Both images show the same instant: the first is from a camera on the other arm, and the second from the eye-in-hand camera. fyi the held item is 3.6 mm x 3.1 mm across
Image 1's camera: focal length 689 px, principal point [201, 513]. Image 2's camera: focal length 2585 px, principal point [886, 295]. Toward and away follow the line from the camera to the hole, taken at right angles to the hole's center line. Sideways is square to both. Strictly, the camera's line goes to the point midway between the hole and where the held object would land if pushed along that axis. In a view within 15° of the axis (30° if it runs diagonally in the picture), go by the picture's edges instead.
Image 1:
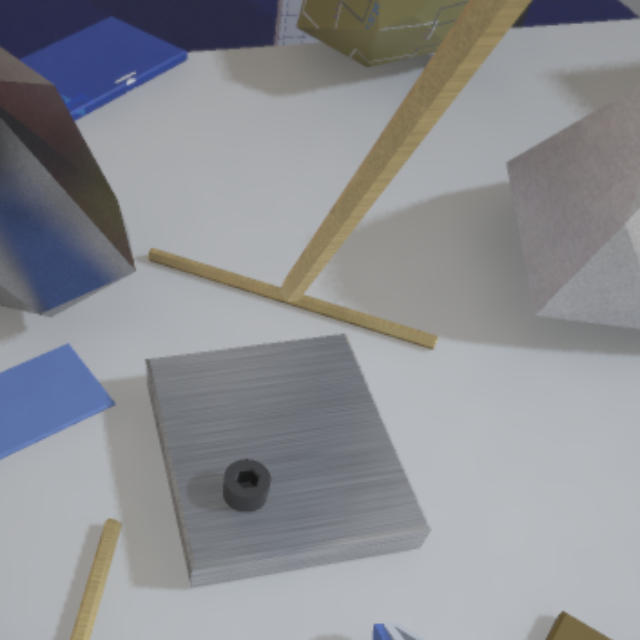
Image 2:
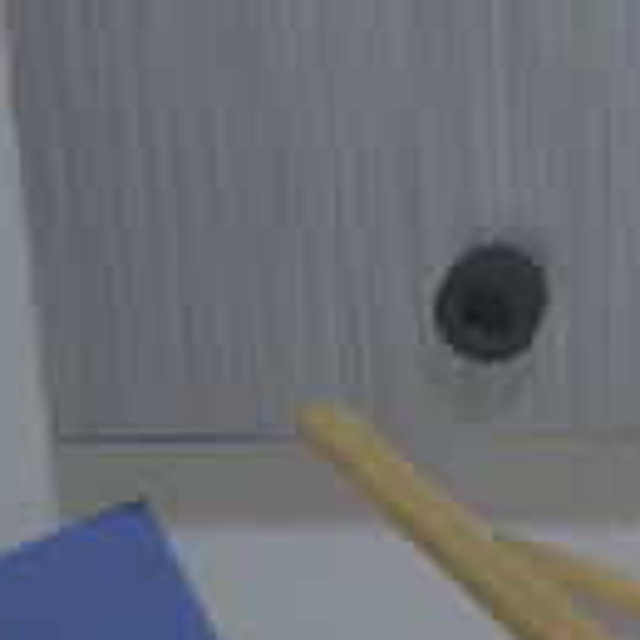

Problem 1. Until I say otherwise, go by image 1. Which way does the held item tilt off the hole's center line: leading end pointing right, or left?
Left
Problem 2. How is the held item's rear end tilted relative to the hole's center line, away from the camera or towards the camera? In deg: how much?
Towards, 27 deg
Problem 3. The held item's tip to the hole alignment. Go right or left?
Left
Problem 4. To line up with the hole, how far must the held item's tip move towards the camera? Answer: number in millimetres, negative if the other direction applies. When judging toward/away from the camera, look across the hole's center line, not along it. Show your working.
Image 1: leading end at [290, 291], hole at [247, 477]
Image 2: leading end at [322, 422], hole at [486, 312]
Let g be the gap along the axis, d the offset away from image 1's camera, and s the offset to the right in image 1
s ≈ 2.1 mm
In image 1 it looks 27.8 mm out along the axis: 0.57 g + 0.82 d - 0.01 s = 27.8
In image 2 it looks -6.6 mm across the axis (right is positive): -0.99 d - 0.12 s = -6.6
Solving: g = 39.6 mm, d = 6.4 mm
=> 6.4
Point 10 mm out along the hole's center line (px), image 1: [252, 445]
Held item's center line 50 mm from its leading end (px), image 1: [470, 40]
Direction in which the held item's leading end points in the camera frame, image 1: [-0.14, 0.05, 0.99]
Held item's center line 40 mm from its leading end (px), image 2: [543, 621]
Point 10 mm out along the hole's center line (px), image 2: [468, 349]
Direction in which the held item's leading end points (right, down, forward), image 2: [-0.49, -0.23, 0.84]
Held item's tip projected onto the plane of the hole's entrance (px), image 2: [421, 263]
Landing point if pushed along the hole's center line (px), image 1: [262, 453]
